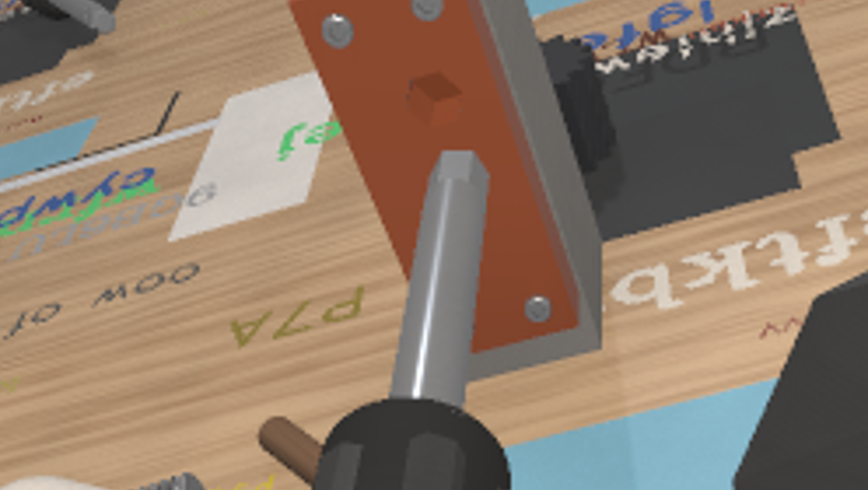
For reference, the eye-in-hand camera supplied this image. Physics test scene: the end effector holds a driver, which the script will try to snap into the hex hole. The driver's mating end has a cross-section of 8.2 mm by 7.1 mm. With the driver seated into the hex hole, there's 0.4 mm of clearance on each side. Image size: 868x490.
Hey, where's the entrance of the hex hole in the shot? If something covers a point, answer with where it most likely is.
x=434, y=100
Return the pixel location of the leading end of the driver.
x=459, y=173
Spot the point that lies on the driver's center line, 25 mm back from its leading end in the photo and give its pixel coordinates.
x=446, y=262
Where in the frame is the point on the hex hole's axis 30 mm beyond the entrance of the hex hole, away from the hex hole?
x=416, y=191
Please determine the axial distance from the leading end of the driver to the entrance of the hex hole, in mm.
24.4
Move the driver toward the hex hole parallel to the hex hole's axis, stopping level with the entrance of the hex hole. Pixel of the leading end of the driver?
x=471, y=100
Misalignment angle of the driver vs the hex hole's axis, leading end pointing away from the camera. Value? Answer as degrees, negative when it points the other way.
0
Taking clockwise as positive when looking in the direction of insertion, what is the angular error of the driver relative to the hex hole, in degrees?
16°
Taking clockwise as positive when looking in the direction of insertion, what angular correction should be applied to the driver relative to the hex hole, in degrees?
-16°
